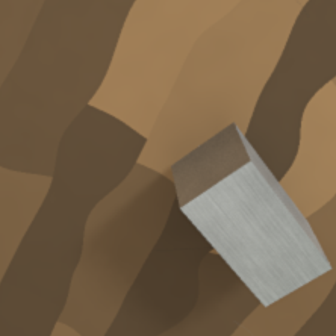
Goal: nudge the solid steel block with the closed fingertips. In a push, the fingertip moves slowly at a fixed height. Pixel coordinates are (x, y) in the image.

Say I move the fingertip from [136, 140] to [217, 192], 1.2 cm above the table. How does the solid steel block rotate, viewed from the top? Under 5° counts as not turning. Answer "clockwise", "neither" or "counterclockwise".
neither
